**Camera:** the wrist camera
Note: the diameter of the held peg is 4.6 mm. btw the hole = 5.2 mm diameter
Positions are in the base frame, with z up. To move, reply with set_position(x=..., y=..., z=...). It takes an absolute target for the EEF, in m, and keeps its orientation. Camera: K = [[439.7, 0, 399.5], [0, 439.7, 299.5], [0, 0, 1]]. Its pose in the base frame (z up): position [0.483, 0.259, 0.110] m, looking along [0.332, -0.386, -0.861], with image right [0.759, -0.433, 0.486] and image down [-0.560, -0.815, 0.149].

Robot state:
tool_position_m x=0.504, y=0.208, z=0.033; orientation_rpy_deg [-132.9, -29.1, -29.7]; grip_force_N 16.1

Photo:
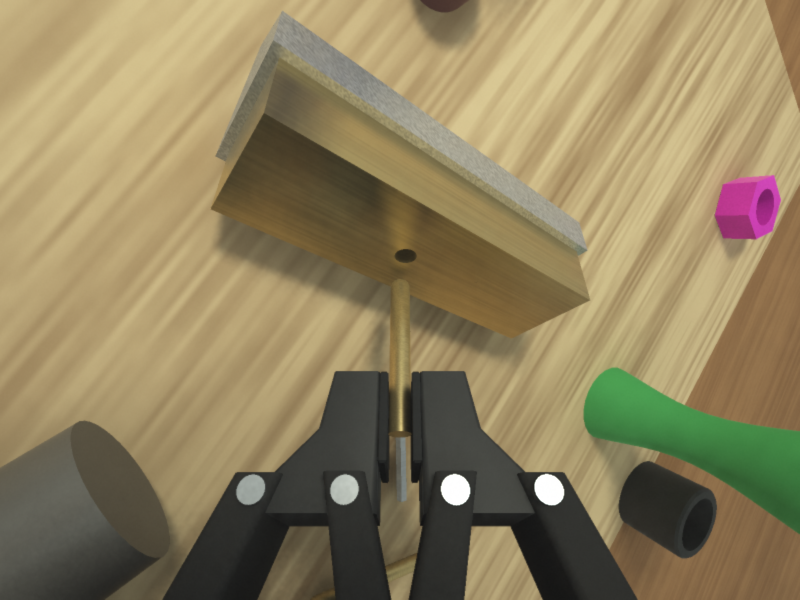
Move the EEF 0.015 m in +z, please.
set_position(x=0.504, y=0.208, z=0.048)
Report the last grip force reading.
16.1 N
